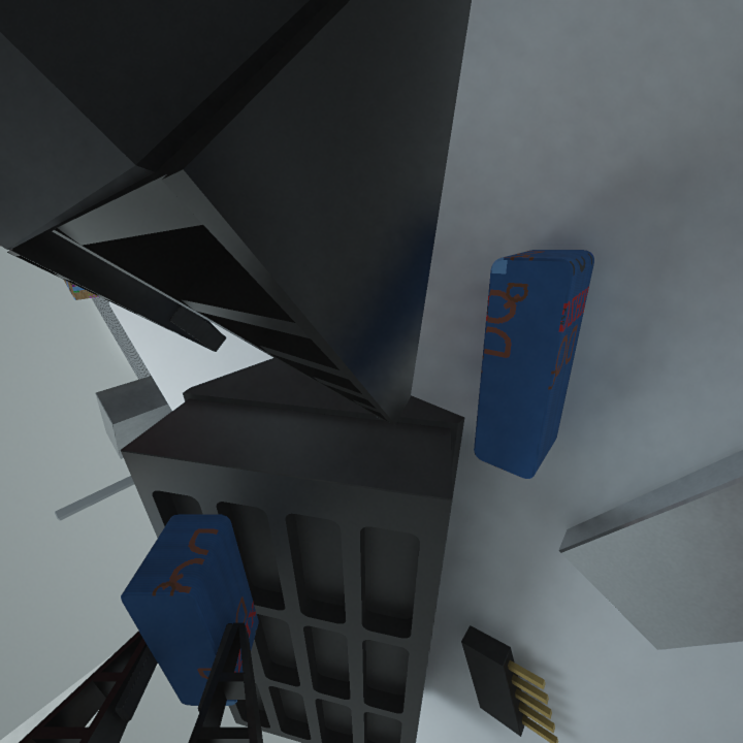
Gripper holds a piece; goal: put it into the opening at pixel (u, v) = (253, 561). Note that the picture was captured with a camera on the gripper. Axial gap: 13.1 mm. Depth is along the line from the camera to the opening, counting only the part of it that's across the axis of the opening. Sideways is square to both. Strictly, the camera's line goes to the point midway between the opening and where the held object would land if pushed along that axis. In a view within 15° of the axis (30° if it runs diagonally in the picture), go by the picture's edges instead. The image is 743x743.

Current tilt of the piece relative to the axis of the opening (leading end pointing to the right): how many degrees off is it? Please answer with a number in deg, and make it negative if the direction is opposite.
-10

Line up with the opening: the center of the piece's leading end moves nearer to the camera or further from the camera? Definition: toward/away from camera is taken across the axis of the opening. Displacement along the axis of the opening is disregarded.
Further

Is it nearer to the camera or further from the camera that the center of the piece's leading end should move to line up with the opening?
Further

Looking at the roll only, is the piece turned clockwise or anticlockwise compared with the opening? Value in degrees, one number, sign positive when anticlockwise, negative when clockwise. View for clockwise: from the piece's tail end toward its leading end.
0

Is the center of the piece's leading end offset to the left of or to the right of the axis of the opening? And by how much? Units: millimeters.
Left, 7.4 mm

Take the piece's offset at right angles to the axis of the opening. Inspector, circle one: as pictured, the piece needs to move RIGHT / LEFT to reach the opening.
Right

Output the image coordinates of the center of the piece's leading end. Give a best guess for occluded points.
(220, 575)

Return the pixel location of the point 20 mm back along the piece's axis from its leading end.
(188, 652)

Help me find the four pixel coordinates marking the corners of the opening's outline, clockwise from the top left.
(214, 500), (265, 508), (286, 612), (243, 602)

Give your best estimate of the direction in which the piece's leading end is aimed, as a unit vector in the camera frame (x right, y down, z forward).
[0.00, -0.45, 0.89]

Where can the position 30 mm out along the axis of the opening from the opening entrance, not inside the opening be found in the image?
(200, 660)

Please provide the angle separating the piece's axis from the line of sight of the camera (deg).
61°

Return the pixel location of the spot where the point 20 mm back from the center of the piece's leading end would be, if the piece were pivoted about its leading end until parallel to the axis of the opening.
(174, 649)

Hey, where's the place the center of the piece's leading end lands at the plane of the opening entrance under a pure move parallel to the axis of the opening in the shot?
(242, 538)
